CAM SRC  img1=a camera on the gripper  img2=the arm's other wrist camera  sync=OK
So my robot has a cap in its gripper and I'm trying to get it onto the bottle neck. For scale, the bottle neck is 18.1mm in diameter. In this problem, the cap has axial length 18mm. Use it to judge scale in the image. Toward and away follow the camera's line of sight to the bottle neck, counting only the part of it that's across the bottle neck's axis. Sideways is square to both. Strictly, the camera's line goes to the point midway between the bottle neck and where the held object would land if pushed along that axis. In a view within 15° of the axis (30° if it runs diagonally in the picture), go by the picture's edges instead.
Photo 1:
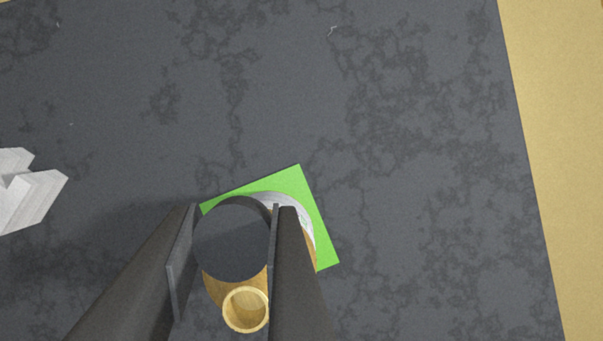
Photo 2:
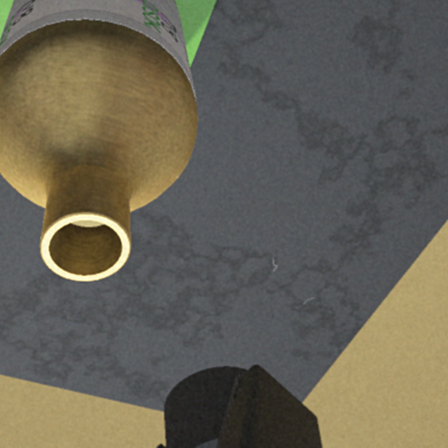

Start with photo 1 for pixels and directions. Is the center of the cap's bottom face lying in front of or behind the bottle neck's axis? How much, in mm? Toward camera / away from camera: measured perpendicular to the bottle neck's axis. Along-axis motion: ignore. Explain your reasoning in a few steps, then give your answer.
Photo 1: leading end at [240, 230], bottle neck at [245, 310]
Photo 2: leading end at [216, 402], bottle neck at [86, 248]
Let g be the gap along the axis, d the offset away from photo 1's camera, and s the offset to the right in photo 1
s ≈ -11.9 mm
In photo 1 it looks -22.3 mm out along the axis: 0.38 g + 0.92 d + 0.08 s = -22.3
In photo 2 it looks 31.8 mm out along the axis: 0.6 g - 0.67 d + 0.43 s = 31.8
Solving: g = 24.4 mm, d = -33.3 mm
Final answer: 33.3 mm in front
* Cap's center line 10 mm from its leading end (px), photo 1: [236, 237]
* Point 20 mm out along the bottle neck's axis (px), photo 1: [238, 333]
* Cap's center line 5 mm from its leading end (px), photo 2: [219, 421]
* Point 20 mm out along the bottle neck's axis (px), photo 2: [82, 312]
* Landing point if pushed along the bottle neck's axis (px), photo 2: [205, 323]
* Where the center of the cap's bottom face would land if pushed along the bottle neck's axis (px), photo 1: [249, 216]
